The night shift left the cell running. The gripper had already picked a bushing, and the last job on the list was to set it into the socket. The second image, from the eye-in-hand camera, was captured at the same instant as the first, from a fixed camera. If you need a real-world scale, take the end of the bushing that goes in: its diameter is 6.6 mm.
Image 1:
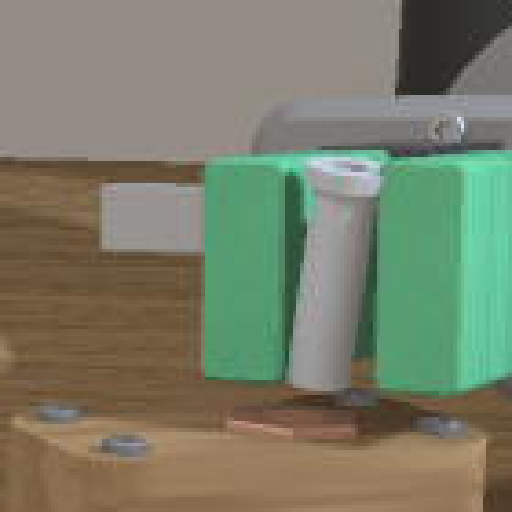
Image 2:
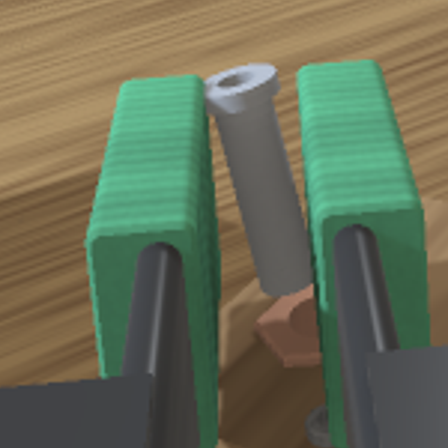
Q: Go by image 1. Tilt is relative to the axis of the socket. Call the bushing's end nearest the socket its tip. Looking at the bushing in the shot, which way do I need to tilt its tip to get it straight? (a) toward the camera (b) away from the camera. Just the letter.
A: a
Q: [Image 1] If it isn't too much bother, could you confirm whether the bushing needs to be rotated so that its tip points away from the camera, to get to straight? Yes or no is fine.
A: No
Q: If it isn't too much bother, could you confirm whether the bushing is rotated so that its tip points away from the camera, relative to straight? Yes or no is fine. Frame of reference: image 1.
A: Yes
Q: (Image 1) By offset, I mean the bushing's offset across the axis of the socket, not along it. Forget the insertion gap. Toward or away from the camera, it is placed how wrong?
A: Too much toward the camera
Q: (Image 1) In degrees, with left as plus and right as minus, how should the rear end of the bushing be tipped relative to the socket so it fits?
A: +5°
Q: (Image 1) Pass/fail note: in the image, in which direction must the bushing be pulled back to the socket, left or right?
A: Left
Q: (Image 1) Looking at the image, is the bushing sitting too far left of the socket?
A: No
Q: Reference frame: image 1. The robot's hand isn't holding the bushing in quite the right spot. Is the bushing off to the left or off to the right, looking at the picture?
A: It's off to the right.
